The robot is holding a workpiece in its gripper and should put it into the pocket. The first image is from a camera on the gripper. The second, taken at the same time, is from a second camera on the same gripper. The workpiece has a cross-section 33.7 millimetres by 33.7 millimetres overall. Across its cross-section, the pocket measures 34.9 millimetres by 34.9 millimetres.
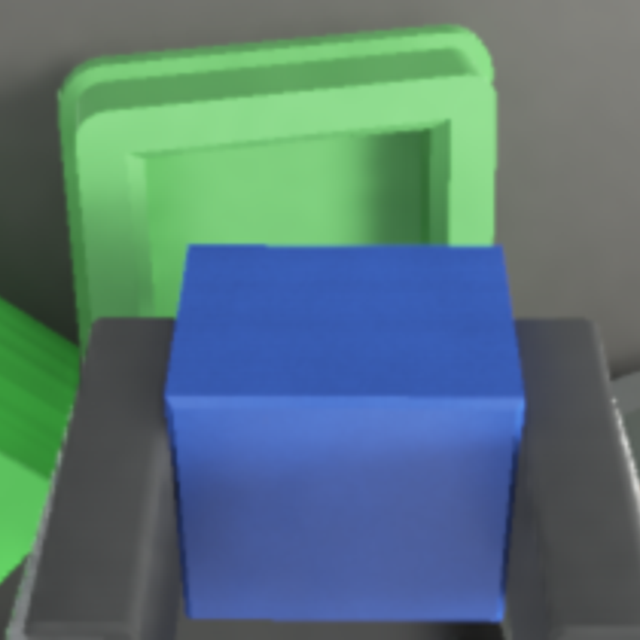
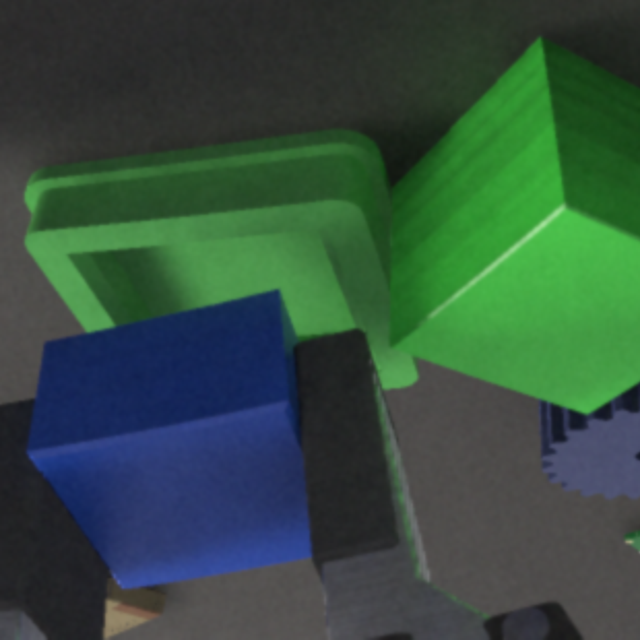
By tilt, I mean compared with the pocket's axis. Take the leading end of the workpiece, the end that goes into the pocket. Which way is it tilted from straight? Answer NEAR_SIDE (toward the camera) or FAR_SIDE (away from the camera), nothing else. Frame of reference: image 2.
FAR_SIDE

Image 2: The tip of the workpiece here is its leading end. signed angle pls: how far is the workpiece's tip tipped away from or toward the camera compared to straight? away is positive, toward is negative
+14°

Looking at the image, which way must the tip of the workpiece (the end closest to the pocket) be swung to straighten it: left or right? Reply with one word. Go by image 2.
right

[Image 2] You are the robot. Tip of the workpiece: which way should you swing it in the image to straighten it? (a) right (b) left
a

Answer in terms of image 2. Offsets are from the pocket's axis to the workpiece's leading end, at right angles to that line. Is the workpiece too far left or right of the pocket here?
left

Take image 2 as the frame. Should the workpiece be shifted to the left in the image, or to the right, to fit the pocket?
It should be shifted to the right.

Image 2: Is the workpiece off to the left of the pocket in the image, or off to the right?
It's off to the left.
